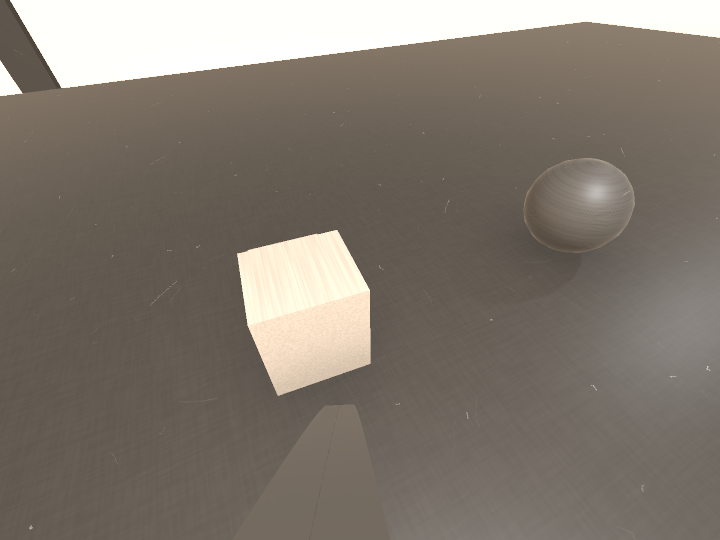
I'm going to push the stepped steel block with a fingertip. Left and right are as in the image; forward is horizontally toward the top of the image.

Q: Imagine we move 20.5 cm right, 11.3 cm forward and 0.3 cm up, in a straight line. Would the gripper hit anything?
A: No.

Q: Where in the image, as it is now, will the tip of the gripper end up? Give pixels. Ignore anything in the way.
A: (666, 232)

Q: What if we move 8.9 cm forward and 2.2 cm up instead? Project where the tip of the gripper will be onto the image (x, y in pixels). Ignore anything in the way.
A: (344, 237)

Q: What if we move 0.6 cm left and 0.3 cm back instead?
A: (324, 423)

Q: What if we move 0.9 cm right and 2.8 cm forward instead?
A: (361, 355)
